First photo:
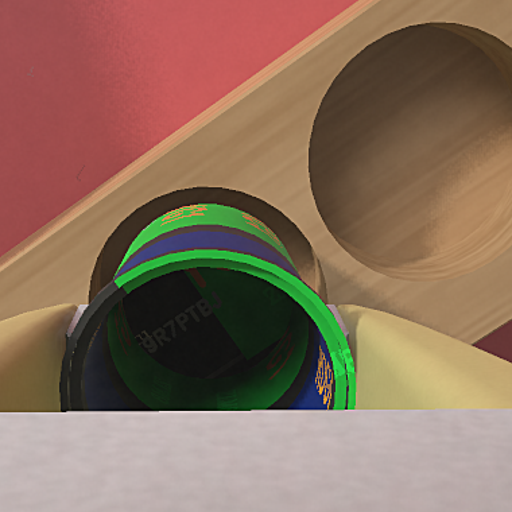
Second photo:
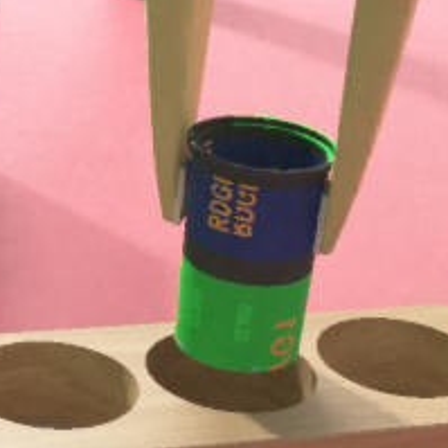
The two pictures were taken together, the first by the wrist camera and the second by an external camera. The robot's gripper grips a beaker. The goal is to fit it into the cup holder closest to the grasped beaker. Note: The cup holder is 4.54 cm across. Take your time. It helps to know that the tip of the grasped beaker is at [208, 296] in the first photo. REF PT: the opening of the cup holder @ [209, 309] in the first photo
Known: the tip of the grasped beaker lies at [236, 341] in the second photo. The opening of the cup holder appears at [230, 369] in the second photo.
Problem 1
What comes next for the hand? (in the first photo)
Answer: It's lined up and straight, so slide it straight in.
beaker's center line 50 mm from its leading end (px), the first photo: [209, 382]
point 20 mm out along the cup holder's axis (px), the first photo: [209, 338]
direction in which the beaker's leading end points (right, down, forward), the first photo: [-0.07, -0.39, 0.92]
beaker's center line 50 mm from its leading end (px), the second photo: [260, 166]
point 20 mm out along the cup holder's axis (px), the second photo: [240, 300]
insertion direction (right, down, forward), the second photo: [-0.09, 0.93, 0.36]
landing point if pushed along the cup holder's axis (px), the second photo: [233, 362]
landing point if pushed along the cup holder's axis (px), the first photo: [208, 288]
